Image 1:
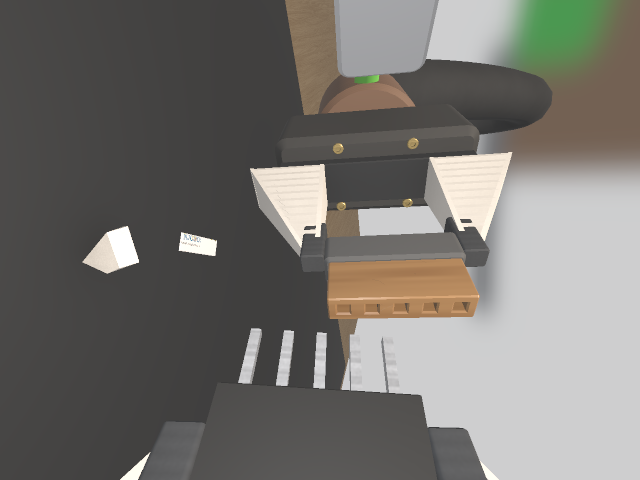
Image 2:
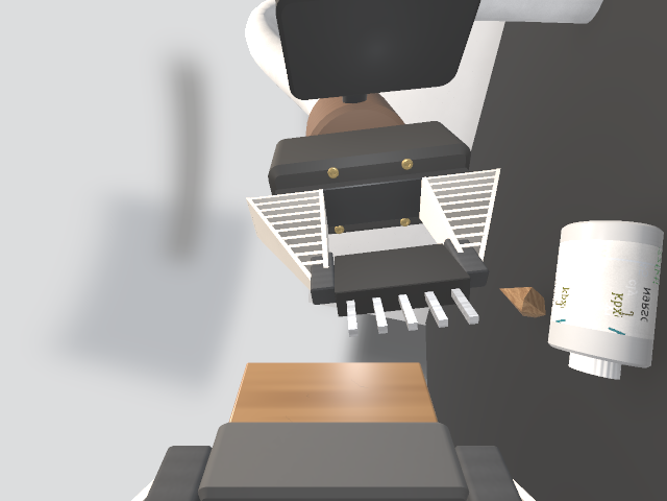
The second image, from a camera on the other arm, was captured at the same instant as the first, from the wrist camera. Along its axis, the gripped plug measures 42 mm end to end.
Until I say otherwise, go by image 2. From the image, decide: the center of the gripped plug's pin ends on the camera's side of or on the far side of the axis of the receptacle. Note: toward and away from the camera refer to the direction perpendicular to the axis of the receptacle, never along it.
Camera's side
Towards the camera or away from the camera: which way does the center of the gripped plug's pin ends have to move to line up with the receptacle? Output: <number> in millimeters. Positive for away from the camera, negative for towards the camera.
0.8
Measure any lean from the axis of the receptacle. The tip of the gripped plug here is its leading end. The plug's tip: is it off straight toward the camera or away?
Toward, by 5°.
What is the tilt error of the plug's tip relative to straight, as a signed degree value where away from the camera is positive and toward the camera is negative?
-5°
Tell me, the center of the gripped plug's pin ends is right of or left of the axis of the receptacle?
Right
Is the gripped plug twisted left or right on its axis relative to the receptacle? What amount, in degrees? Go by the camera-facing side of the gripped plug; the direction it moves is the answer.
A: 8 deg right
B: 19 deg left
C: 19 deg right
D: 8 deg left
D
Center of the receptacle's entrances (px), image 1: (400, 308)
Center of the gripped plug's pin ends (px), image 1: (321, 335)
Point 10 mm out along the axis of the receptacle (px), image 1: (407, 339)
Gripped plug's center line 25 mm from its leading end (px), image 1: (315, 456)
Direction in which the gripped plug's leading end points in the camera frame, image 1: [0.05, -0.67, 0.74]
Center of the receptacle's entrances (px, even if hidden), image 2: (333, 374)
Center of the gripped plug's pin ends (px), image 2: (413, 326)
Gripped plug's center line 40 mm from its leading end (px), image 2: (389, 262)
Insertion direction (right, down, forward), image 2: [0.00, 0.47, -0.88]
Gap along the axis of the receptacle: 11.8 mm
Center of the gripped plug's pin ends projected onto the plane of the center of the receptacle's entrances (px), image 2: (424, 360)
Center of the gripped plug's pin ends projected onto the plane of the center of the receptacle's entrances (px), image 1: (323, 299)
